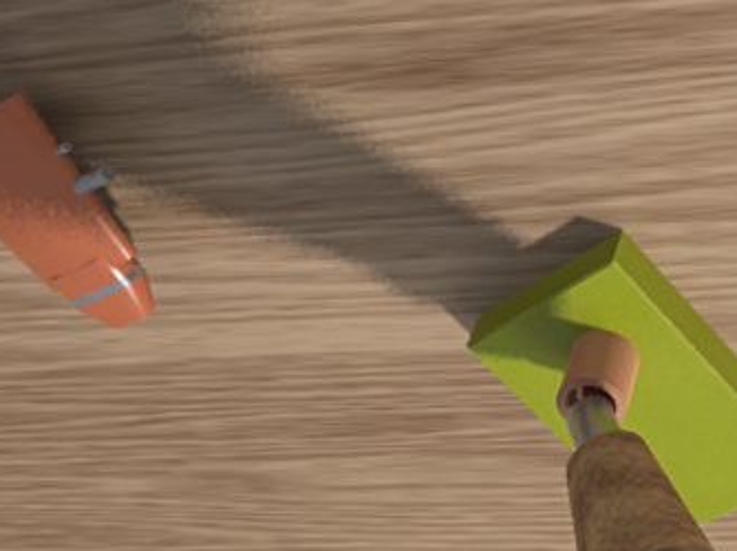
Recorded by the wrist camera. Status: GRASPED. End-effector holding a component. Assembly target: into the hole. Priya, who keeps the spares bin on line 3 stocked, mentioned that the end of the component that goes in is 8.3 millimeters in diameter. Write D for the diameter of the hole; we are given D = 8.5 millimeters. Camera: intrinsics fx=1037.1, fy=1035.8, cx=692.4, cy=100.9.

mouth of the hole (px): [591, 405]
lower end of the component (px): [588, 412]
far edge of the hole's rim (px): [586, 421]
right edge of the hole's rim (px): [614, 411]
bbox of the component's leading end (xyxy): [566, 395, 610, 430]
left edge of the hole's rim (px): [567, 398]
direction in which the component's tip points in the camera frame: [-0.35, -0.46, 0.82]
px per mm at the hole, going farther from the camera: 4.2
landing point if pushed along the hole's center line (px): [590, 405]
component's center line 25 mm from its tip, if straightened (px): [554, 531]
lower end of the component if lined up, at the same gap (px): [588, 412]

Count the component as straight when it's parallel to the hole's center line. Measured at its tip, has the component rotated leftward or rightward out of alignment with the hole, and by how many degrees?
Leftward, 27°
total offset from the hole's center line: 0.0001 m
